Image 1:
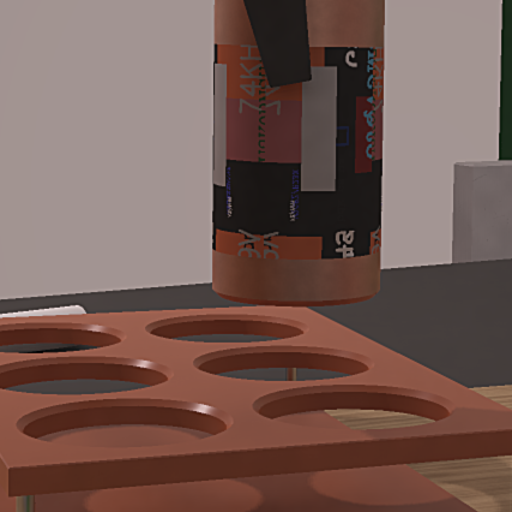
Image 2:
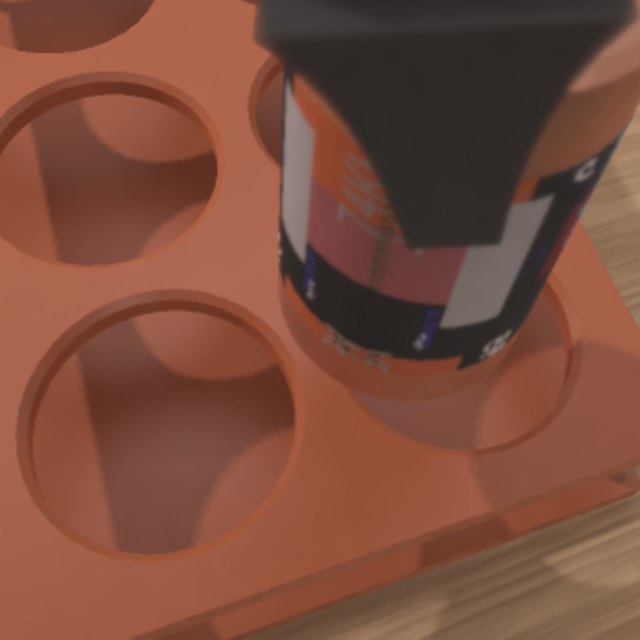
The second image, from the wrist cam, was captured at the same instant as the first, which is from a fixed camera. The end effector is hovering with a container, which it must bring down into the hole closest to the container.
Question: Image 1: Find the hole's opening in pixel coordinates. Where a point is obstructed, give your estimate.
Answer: (354,405)

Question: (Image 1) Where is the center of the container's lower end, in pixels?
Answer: (296,294)

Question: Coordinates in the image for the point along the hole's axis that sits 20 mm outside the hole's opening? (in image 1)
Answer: (355,343)

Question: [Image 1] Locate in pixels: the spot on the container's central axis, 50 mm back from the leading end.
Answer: (298,132)

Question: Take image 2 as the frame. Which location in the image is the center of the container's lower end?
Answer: (401,287)

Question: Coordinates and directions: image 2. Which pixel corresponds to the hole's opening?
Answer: (456,328)

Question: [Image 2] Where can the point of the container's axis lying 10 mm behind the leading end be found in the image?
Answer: (407,263)

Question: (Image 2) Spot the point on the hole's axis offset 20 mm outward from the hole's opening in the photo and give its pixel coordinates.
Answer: (471,291)

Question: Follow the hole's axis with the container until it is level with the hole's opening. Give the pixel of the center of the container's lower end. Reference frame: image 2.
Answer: (382,359)

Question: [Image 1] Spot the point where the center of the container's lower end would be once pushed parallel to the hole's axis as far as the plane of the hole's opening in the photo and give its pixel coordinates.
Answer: (294,411)

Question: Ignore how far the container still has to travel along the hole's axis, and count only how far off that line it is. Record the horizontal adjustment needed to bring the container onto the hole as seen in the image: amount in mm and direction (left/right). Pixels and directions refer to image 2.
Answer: 14.9 mm right

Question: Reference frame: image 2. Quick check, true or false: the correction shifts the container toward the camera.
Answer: False

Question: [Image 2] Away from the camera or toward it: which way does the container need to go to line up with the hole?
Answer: away
